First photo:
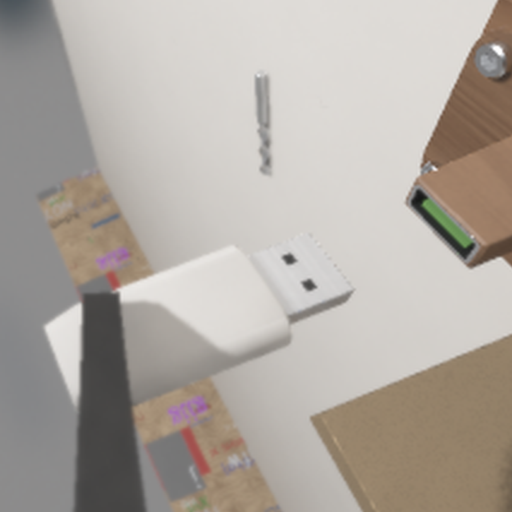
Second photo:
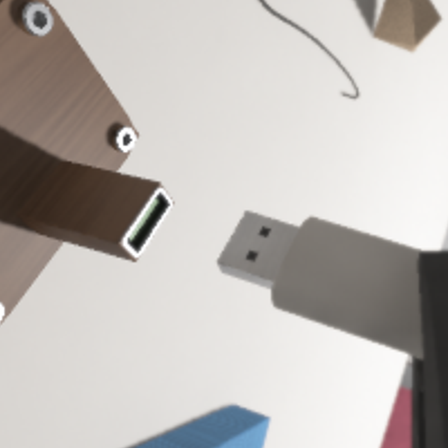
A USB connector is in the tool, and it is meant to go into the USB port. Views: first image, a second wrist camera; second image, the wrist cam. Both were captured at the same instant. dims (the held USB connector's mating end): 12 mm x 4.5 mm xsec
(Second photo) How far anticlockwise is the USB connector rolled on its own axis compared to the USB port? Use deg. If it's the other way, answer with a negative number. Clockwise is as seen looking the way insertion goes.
0
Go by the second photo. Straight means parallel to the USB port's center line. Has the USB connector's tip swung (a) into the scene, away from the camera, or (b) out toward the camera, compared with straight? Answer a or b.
b
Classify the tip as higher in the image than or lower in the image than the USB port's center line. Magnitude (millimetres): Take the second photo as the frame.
higher, 0.5 mm
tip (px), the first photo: (327, 266)
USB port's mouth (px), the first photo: (441, 223)
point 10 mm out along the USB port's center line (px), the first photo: (382, 248)
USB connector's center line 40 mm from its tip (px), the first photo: (101, 354)
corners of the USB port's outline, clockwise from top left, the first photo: (418, 186), (477, 244), (465, 260), (409, 204)
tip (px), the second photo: (233, 240)
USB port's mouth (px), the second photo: (149, 221)
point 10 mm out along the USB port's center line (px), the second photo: (191, 232)
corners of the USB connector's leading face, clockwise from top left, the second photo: (245, 209), (250, 221), (221, 273), (215, 262)
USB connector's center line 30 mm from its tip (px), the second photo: (384, 290)
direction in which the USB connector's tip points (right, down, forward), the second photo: [-0.94, -0.27, 0.20]
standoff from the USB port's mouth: 19.0 mm
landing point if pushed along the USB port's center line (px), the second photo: (151, 219)
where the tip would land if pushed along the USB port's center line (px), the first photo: (438, 219)
